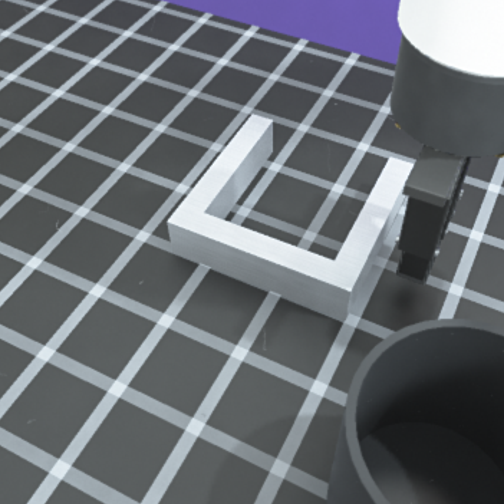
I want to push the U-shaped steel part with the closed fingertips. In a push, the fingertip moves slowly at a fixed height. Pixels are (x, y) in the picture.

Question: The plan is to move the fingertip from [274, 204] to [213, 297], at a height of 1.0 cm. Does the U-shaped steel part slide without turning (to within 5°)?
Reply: No.
